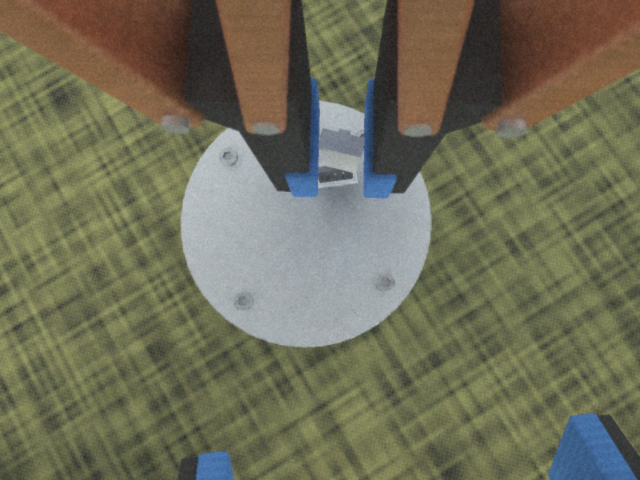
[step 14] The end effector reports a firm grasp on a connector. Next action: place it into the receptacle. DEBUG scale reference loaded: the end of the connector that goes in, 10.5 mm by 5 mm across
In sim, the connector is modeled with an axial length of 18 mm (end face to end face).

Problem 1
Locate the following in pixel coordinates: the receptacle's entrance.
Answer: (335, 172)
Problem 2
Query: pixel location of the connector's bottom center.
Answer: (341, 161)
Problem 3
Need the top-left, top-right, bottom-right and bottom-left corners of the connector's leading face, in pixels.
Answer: (326, 149), (360, 158), (356, 173), (322, 165)
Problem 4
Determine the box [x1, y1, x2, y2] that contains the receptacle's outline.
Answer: [317, 162, 353, 183]
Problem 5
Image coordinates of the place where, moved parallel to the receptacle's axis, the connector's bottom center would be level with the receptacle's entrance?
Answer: (341, 168)
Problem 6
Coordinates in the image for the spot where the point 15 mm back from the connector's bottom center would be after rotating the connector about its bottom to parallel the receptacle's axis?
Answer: (341, 145)
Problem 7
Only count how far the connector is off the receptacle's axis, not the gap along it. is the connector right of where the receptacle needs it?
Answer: yes
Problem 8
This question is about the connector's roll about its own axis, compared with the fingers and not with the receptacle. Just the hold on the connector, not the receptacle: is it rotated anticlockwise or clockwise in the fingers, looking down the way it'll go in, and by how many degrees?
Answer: Clockwise, 13.3°
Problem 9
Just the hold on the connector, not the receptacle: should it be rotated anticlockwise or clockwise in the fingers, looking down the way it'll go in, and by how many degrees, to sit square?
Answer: Anticlockwise, 13.3°
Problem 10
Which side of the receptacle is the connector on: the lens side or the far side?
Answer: the far side
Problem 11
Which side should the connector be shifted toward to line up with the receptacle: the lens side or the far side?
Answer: the lens side
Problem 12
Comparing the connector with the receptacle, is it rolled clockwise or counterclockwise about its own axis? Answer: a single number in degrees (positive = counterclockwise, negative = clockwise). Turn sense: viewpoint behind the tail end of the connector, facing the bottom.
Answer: -21.9
